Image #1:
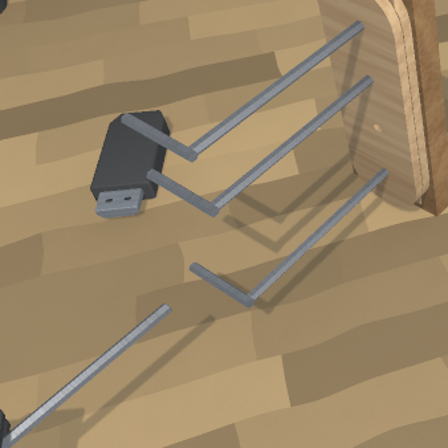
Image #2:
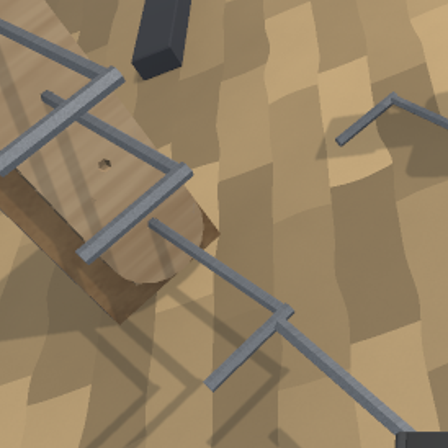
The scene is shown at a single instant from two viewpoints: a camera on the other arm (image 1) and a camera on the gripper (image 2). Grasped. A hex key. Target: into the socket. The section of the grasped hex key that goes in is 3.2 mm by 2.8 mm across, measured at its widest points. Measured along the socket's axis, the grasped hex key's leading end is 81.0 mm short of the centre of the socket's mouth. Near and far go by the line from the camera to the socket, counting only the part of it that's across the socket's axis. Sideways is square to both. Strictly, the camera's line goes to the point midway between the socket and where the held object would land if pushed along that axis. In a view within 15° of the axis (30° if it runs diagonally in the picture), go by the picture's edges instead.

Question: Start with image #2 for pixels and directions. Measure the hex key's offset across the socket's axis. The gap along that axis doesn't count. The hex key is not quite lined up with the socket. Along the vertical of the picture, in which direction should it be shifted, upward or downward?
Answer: Upward

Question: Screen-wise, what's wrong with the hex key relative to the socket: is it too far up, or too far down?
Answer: It's too far down on the screen.

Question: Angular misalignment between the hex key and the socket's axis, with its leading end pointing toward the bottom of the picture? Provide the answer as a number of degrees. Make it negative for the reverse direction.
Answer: -4

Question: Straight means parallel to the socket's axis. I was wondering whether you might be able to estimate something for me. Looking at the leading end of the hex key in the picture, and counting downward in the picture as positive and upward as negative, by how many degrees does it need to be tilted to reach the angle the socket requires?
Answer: +4°

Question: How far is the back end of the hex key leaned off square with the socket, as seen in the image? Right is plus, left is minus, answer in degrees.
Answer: -2°

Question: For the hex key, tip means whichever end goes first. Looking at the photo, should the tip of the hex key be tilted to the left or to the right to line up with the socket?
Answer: To the left.
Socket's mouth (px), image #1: [377, 127]
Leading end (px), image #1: [168, 306]
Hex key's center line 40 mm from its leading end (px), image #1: [33, 420]
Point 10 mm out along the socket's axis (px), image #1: [357, 146]
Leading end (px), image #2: [280, 324]
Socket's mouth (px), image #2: [104, 165]
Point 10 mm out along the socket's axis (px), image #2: [122, 176]
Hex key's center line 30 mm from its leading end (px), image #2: [374, 405]
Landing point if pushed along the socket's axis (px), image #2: [100, 199]
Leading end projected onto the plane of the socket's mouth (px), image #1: [365, 133]
